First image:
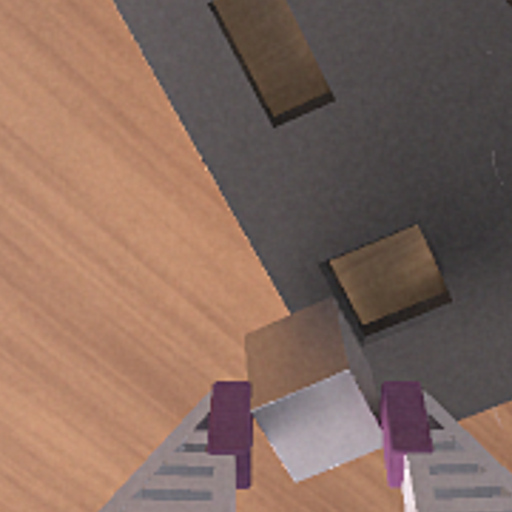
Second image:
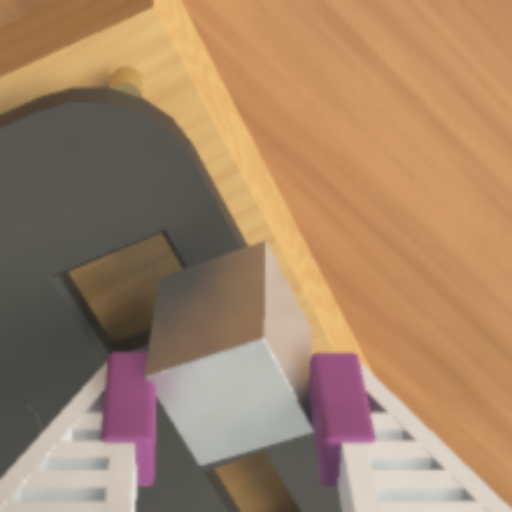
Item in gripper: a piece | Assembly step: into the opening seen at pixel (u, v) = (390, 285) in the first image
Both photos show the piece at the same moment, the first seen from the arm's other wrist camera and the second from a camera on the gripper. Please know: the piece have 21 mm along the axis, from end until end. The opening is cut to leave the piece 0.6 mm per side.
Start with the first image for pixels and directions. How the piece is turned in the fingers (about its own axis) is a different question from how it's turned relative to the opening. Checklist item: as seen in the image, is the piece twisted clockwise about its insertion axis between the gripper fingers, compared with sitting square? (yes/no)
No
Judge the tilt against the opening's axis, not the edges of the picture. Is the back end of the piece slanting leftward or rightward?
It slants rightward.
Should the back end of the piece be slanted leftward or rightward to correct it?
It should be slanted leftward.
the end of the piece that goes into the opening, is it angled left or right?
left
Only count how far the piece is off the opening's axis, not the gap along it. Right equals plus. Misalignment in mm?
-15.1 mm
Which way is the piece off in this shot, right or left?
It's off to the left.
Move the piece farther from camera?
No
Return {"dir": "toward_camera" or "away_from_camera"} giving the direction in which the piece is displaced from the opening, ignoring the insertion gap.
{"dir": "away_from_camera"}
